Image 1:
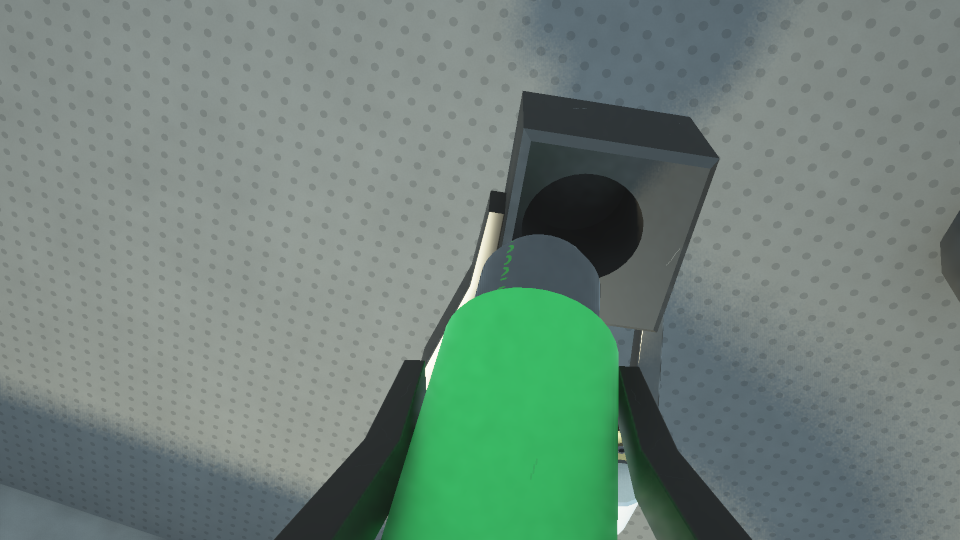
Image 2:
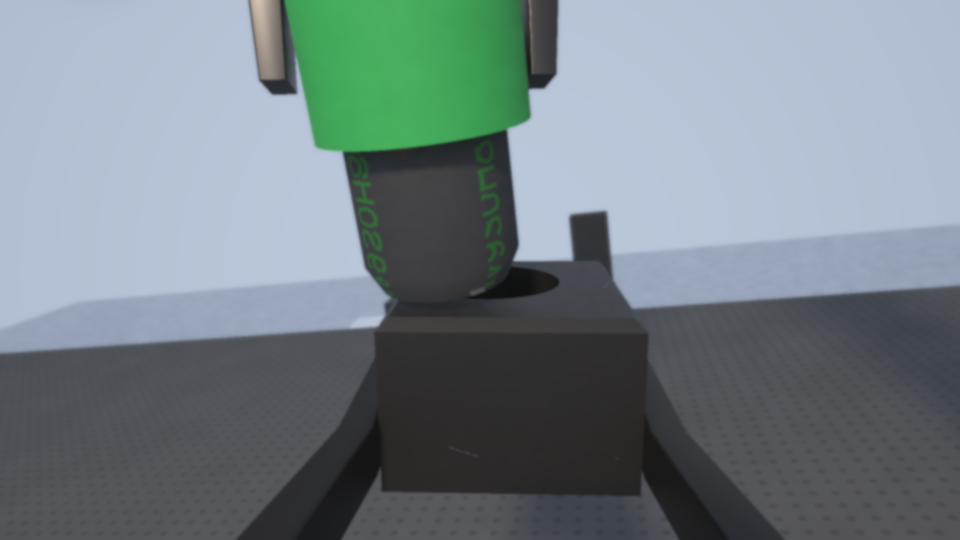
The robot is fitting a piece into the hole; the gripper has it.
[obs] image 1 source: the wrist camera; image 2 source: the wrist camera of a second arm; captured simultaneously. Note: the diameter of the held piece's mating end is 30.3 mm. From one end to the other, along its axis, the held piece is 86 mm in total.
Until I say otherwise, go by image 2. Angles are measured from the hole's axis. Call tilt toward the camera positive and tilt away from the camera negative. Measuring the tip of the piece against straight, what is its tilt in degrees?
-8°
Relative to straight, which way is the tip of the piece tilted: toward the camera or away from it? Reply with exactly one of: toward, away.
away
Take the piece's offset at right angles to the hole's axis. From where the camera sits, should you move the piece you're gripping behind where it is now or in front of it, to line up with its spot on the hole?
Behind
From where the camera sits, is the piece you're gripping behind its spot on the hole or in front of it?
In front
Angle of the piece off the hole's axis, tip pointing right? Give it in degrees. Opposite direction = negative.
6
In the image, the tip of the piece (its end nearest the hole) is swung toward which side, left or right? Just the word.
right
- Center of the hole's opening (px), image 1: (582, 229)
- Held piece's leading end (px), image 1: (541, 274)
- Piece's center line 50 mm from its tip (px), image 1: (517, 431)
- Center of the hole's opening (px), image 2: (488, 280)
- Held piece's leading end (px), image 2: (445, 276)
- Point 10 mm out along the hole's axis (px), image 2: (488, 235)
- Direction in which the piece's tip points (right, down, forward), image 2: [0.12, 0.93, 0.35]
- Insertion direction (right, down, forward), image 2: [0.01, 0.98, 0.22]
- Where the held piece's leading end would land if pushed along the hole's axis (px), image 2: (445, 295)
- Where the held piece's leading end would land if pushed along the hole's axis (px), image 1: (540, 266)
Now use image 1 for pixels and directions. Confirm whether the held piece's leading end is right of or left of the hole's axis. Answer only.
Left
